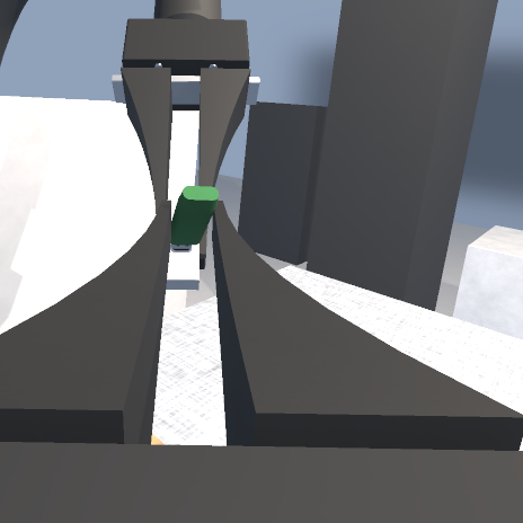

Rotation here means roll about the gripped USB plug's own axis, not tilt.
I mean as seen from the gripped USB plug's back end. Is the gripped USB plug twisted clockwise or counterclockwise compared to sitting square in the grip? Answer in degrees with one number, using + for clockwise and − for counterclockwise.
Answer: -4
